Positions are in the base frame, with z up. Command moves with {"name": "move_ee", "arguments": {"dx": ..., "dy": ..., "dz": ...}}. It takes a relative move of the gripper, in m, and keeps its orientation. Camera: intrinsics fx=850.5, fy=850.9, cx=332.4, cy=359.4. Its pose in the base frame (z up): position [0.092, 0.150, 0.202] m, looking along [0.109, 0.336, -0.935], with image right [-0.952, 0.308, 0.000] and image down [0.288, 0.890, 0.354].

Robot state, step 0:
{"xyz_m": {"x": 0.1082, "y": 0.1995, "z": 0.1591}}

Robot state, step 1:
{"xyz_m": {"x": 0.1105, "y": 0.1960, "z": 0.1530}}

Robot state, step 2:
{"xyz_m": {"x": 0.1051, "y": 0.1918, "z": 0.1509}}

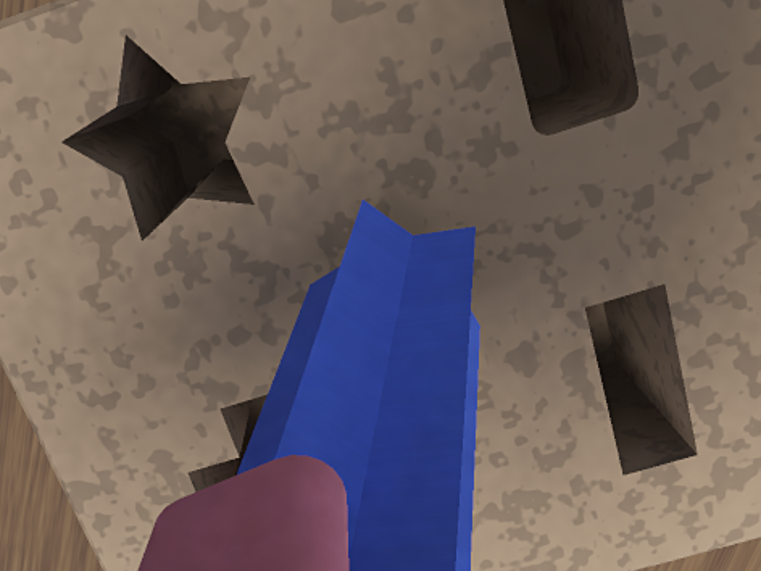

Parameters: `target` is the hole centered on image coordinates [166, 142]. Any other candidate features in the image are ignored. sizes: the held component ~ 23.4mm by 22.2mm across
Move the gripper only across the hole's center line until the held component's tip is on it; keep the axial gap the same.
{"name": "move_ee", "arguments": {"dx": 0.0243, "dy": -0.0256, "dz": 0.0000}}

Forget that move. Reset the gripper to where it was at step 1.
{"name": "move_ee", "arguments": {"dx": 0.0054, "dy": 0.0042, "dz": 0.0021}}
